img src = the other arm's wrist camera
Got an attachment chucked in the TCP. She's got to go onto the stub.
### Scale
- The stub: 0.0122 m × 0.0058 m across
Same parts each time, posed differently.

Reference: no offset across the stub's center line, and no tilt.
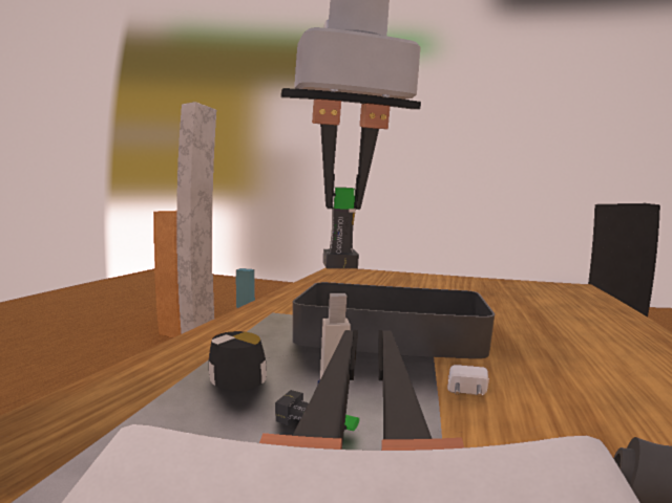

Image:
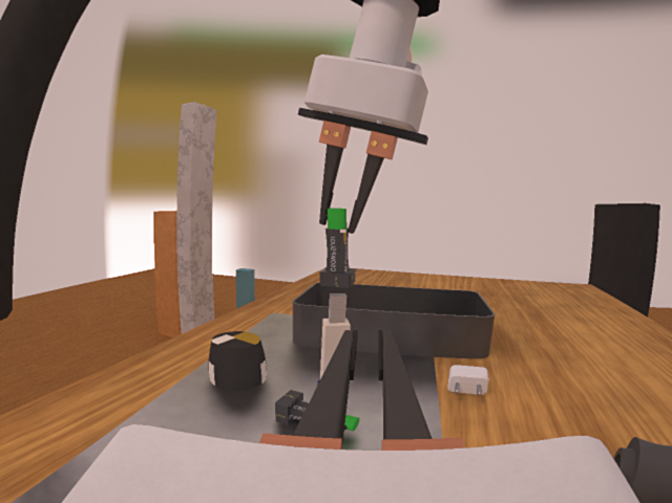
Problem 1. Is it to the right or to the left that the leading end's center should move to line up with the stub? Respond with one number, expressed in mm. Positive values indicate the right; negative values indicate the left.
0.8
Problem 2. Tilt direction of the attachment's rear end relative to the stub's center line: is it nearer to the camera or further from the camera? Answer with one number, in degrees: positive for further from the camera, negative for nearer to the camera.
2
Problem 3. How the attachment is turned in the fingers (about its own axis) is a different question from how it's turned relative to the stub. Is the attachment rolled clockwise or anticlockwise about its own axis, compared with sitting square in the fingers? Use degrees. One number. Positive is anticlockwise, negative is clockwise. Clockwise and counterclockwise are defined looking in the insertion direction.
0
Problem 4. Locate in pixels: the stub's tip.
(338, 294)
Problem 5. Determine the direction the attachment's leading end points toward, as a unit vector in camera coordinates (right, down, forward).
[0.01, 0.98, 0.21]

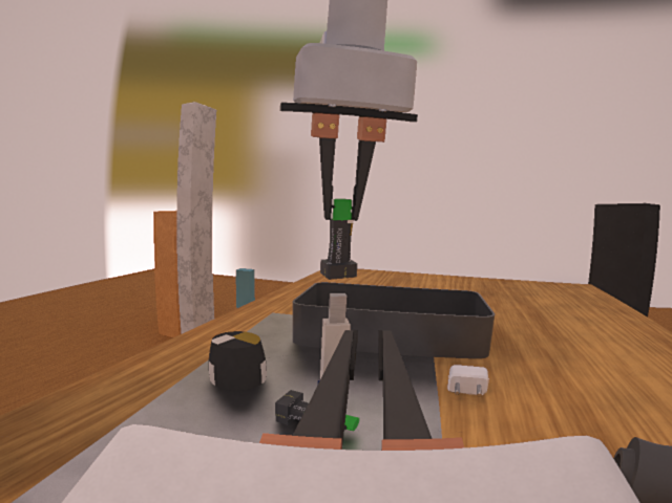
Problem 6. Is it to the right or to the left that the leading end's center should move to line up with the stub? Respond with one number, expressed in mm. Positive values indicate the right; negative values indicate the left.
1.0
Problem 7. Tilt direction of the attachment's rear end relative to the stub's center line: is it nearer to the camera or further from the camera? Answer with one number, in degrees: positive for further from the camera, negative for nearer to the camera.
0
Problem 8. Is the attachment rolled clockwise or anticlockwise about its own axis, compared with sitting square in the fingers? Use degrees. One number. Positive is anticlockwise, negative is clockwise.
13
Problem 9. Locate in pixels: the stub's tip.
(338, 294)
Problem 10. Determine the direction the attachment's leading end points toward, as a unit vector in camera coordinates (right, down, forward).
[-0.06, 0.97, 0.25]

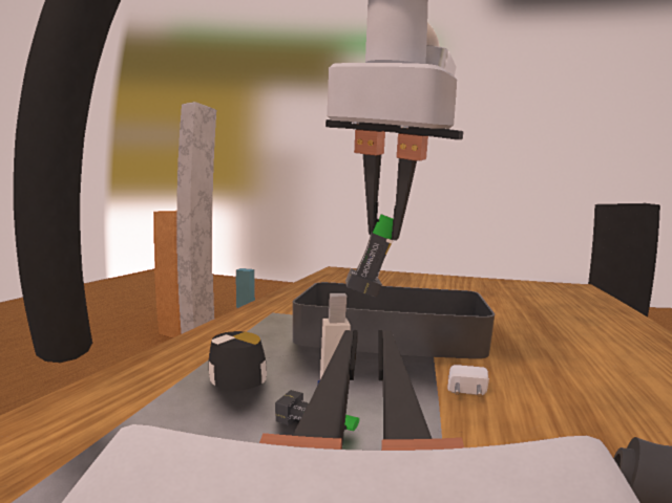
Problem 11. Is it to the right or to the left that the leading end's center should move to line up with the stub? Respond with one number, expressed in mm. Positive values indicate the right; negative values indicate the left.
-16.7
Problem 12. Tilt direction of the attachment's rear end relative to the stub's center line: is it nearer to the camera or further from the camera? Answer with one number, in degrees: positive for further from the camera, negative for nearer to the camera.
4
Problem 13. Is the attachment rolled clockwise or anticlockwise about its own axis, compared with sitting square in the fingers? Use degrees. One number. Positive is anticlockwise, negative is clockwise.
31
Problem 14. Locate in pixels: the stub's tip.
(338, 294)
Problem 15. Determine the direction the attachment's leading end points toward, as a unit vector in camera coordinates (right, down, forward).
[-0.35, 0.92, 0.18]

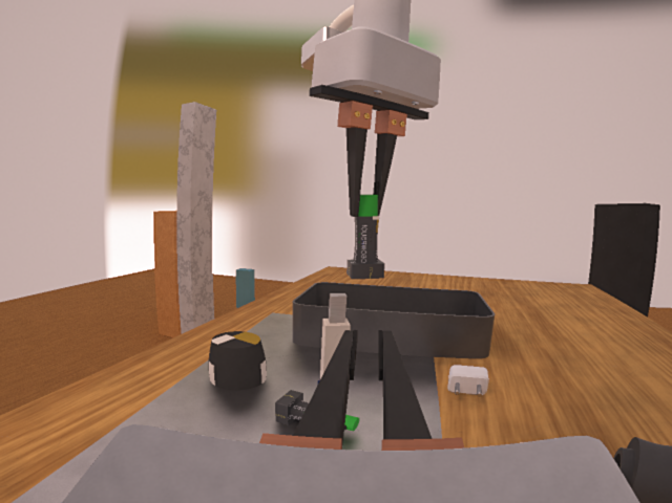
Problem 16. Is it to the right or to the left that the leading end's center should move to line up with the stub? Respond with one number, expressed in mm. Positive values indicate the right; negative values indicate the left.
-18.9
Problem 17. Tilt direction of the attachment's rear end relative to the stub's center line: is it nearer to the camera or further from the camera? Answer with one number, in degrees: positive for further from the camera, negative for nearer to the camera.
4
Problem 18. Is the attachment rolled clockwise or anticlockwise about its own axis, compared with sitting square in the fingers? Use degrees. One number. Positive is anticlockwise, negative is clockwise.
-25
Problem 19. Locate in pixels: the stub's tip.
(338, 294)
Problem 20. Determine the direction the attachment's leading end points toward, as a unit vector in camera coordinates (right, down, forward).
[-0.01, 0.98, 0.18]

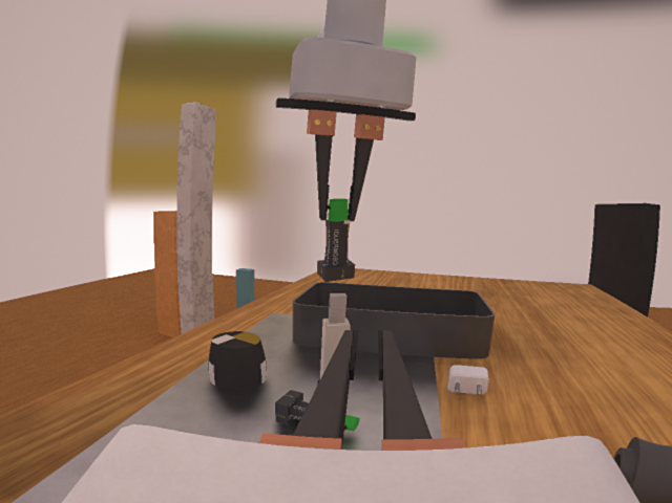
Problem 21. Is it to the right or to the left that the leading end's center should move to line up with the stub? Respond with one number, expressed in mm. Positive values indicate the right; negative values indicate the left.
2.9
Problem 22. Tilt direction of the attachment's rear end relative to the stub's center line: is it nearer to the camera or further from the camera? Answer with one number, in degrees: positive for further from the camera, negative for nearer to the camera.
-4
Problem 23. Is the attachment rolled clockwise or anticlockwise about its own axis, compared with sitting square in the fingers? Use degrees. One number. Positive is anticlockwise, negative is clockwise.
12
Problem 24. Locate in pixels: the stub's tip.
(338, 294)
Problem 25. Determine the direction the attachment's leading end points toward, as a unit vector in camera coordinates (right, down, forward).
[-0.04, 0.95, 0.32]

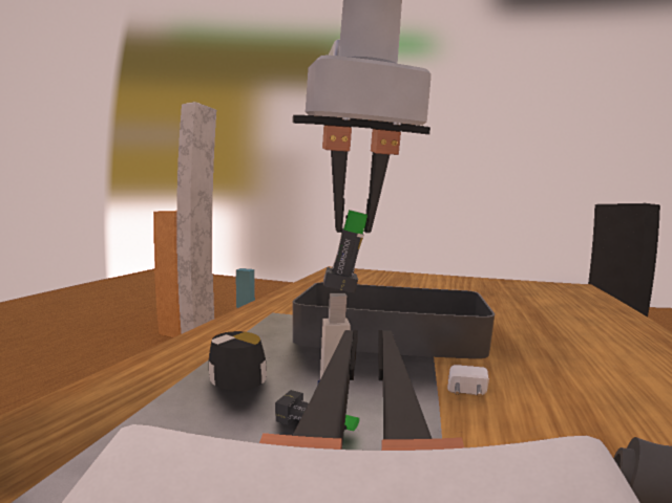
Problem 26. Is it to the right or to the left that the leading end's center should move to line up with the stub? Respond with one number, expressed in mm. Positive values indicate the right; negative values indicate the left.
0.0
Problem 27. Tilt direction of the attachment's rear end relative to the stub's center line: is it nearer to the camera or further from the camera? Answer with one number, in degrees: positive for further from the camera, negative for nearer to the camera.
4
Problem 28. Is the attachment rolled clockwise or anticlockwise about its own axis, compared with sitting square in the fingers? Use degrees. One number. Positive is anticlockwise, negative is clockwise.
-9
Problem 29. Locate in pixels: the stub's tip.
(338, 294)
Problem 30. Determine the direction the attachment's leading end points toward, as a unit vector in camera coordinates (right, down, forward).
[-0.24, 0.95, 0.19]

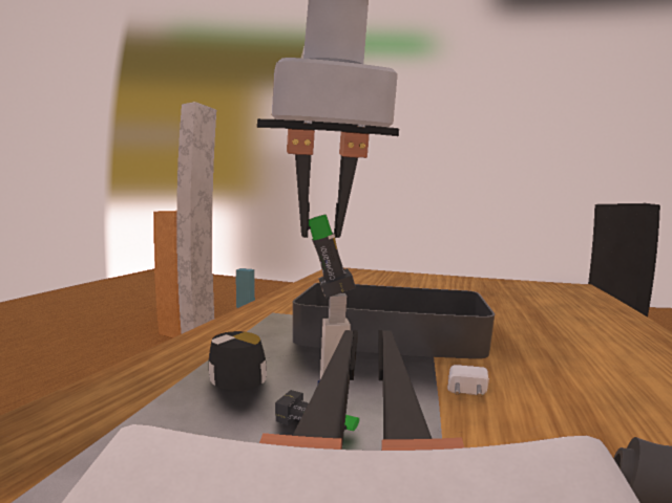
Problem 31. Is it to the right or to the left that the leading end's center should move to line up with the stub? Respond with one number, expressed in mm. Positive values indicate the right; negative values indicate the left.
-0.1
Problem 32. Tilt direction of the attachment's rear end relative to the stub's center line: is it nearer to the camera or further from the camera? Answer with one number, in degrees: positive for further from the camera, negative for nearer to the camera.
-4
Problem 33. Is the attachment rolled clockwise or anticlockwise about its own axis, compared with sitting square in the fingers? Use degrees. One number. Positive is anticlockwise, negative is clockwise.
0
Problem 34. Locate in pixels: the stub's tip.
(338, 294)
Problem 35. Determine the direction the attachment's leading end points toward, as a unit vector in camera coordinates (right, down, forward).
[0.27, 0.91, 0.30]
